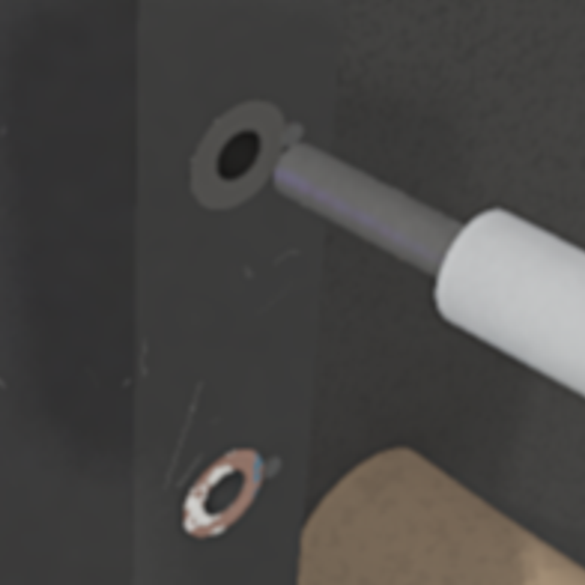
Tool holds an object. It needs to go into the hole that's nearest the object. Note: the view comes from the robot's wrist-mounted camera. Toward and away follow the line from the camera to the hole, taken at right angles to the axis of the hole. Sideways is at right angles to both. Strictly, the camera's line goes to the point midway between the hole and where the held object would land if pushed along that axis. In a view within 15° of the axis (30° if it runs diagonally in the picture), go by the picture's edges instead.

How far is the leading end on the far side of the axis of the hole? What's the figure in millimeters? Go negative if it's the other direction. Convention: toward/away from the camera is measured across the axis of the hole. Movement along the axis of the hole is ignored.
-3
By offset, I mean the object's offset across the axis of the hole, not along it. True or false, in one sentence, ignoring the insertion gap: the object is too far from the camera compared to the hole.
False, it is not too far from the camera.
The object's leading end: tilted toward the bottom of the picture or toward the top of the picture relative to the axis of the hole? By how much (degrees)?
Down, 5°
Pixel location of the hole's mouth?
(238, 155)
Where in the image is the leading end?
(288, 165)
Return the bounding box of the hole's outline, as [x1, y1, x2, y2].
[215, 128, 261, 181]
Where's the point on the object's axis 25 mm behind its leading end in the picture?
(559, 309)
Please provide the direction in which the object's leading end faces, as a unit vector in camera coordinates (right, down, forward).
[-0.79, -0.37, 0.49]
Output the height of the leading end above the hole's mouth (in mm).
6 mm
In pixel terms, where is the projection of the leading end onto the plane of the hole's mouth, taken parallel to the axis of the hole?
(230, 126)
